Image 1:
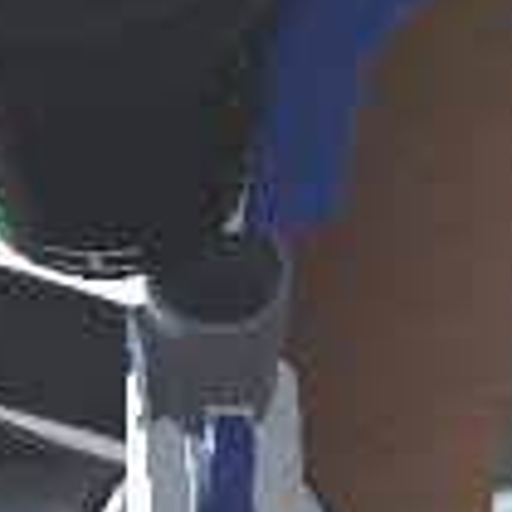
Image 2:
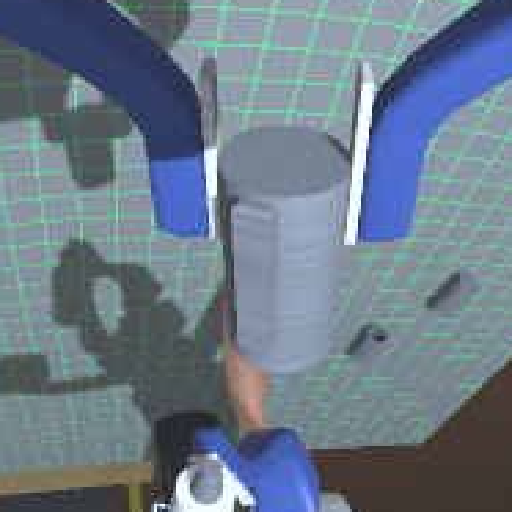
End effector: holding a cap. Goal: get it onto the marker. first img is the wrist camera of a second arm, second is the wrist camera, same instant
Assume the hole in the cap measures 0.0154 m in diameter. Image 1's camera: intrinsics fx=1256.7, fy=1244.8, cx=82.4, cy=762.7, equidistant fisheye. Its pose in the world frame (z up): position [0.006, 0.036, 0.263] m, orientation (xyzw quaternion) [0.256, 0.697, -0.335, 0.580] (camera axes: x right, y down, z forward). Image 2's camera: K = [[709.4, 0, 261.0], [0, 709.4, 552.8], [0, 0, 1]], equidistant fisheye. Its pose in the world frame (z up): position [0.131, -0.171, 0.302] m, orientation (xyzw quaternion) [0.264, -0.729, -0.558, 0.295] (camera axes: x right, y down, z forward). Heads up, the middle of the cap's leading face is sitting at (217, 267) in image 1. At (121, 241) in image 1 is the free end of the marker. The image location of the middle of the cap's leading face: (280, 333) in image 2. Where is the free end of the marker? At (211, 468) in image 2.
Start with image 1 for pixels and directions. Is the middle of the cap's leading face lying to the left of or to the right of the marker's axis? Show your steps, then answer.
Leading end at (217, 267), marker at (121, 241)
Gap along the axis ≈ 31.0 mm
Pushed straight on, it lands at (226, 170)
Its miss has a component of 106.6 px to the right
Scale that way ≈ 10.89 px/mm
Offset = 106.6 / 10.89 = 9.8 mm
=> right
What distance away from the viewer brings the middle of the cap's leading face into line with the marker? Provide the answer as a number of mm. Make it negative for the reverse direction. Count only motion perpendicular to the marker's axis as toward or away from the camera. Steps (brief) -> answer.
Image 1: leading end at (217, 267), marker at (121, 241)
Image 2: leading end at (280, 333), marker at (211, 468)
Let g be the gap along the axis, d the offset away from image 1's camera, and s the offset to the right in image 1
s ≈ 9.8 mm
In image 1 it looks 4.6 mm out along the axis: 0.32 g - 0.94 d + 0.12 s = 4.6
In image 2 it looks 25.0 mm out along the axis: 0.5 g + 0.15 d + 0.85 s = 25.0
Solving: g = 31.2 mm, d = 7.0 mm
=> -7.0
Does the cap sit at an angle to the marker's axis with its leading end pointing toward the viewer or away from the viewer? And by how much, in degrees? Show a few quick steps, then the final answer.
Leading end at (217, 267)
30 mm back along its center line: (214, 368)
If it were straight, that would be at (211, 329)
The difference has a component of 39.8 px toward the viewer
At about 6.82 px/mm, that's 39.8 / 6.82 = 5.8 mm
Its rear end leans asin(5.8 / 30) = 11° that way, so its leading end points away from the viewer
=> away, 11°
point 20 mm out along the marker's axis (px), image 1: (130, 299)
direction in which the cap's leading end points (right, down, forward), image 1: [-0.08, -0.10, -0.99]
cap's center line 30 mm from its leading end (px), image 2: (284, 191)
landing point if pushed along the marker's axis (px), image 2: (248, 430)
